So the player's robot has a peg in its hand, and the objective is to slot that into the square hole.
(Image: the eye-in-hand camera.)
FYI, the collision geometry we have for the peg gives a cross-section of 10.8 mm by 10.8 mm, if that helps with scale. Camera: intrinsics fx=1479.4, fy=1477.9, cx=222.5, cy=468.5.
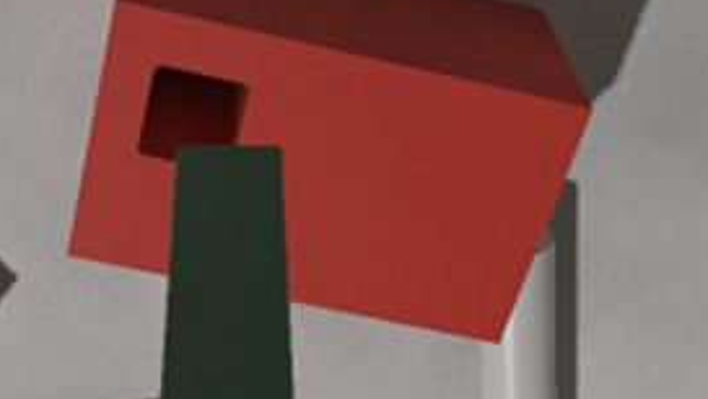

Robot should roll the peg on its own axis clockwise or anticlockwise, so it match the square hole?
clockwise
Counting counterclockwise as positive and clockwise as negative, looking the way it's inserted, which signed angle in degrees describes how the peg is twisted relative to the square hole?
14.0°
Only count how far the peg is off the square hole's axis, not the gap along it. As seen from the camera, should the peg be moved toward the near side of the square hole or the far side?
far
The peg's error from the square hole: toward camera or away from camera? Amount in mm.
Toward camera, 1.4 mm.
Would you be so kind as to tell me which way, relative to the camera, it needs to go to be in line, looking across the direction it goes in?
Away from the camera
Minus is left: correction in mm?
-4.3 mm
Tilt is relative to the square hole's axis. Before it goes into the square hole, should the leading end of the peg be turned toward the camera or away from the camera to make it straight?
away
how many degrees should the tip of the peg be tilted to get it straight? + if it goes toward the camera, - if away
-3.5°
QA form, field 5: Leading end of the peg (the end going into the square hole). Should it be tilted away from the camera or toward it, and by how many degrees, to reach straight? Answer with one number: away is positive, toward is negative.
3.5°
